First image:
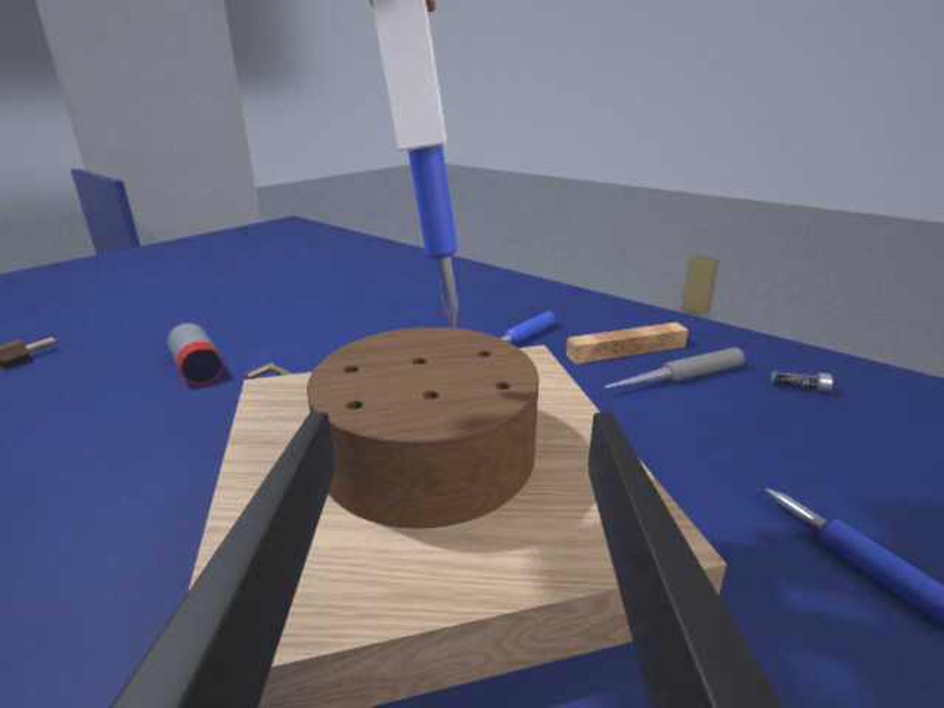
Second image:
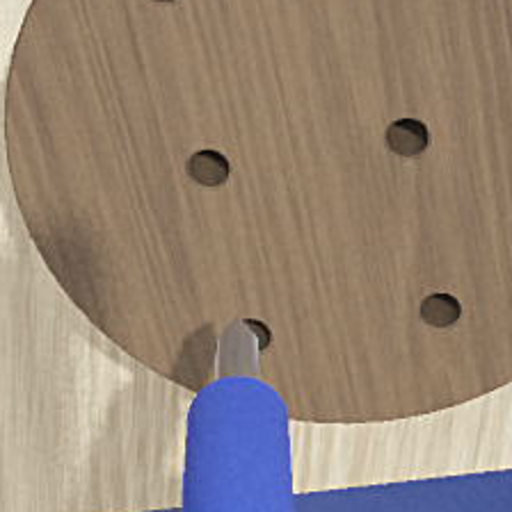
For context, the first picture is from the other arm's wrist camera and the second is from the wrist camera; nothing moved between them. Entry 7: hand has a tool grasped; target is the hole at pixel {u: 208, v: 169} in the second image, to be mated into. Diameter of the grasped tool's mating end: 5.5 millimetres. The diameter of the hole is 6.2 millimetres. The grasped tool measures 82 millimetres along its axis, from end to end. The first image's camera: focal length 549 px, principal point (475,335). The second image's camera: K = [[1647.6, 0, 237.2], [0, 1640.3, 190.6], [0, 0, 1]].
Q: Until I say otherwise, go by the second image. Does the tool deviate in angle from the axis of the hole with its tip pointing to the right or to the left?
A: left
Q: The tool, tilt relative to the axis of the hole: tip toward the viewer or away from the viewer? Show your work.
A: If it were straight, the tool would be seen about 32° from end-on
It's seen about 24° from end-on
Its tail end leans 32 - 24 = 8° toward the viewer, so its tip points away from the viewer
=> away
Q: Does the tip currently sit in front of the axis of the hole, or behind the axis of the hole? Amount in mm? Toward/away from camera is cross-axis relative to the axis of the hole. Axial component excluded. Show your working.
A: The second image: tip at (237,319), hole at (208,169)
The first image: tip at (454,327), hole at (430,394)
Let g be the gap along the axis, d the offset away from the second image's camera, and s the offset to the right in the second image
s ≈ 8.6 mm
In the second image it looks 19.0 mm out along the axis: 0.46 g + 0.89 d - 0.03 s = 19.0
In the first image it looks 25.5 mm out along the axis: 0.86 g - 0.13 d + 0.5 s = 25.5
Solving: g = 25.9 mm, d = 8.3 mm
=> behind, 8.3 mm
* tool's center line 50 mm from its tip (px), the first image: (433,196)
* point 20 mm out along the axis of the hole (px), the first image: (428,349)
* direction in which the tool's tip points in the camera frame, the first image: [0.14, 0.93, 0.33]
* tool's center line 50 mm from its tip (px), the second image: (237,506)
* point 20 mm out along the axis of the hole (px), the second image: (192,233)
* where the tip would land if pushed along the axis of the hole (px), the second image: (254,229)
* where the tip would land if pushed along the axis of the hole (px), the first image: (455,385)
